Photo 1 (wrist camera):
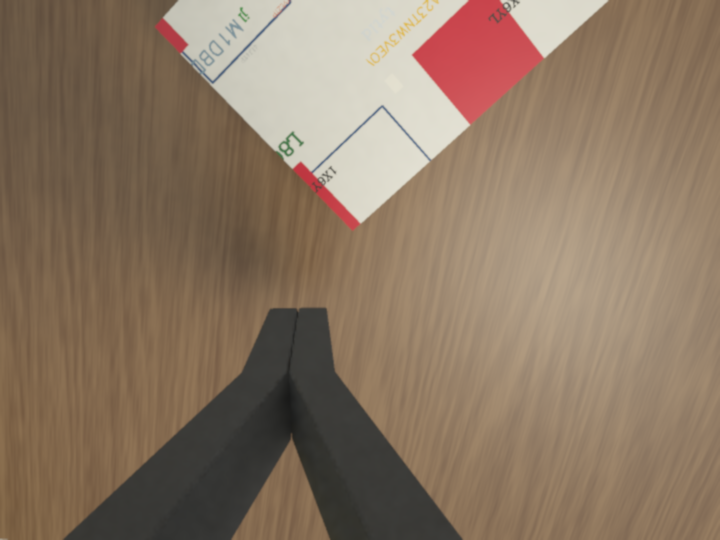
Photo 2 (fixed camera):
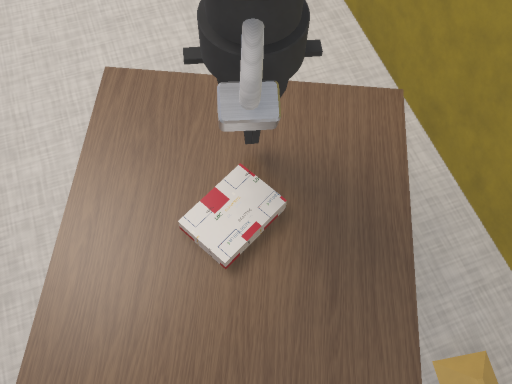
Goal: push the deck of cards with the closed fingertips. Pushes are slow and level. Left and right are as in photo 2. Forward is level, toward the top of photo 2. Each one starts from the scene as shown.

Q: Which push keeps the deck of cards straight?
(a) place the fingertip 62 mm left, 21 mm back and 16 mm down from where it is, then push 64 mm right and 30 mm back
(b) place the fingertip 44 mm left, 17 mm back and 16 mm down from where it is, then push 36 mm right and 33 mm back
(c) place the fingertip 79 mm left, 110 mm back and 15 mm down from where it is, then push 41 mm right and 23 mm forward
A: (c)

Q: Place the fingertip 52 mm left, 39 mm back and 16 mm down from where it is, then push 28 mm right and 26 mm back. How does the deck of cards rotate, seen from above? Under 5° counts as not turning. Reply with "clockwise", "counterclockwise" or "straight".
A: straight

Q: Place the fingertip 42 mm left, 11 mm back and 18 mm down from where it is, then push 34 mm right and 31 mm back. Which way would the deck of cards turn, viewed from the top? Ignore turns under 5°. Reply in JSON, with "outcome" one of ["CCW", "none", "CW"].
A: {"outcome": "CW"}

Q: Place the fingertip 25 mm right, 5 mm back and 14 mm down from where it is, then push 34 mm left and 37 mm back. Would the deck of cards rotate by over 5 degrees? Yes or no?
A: Yes

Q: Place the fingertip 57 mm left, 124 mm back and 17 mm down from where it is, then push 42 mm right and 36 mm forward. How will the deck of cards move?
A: It slides, and turns counterclockwise by about 15° (seen from above).

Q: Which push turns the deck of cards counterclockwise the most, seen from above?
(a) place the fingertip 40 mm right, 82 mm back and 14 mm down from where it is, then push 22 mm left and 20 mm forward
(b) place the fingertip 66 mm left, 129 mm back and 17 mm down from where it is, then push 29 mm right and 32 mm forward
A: (a)

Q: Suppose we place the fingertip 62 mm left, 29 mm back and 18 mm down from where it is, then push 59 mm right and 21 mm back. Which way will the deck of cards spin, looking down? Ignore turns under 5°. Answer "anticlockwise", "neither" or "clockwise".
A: clockwise

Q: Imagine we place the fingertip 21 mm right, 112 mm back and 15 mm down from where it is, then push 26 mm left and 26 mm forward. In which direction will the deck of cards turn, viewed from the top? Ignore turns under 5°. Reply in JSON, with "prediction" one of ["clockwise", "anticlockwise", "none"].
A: {"prediction": "none"}

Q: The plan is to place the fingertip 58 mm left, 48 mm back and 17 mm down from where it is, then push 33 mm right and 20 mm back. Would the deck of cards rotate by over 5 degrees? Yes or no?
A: No

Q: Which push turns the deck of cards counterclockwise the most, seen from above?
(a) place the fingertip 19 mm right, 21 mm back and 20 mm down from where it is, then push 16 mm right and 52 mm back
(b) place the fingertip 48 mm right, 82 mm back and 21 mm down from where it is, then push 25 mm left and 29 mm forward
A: (b)
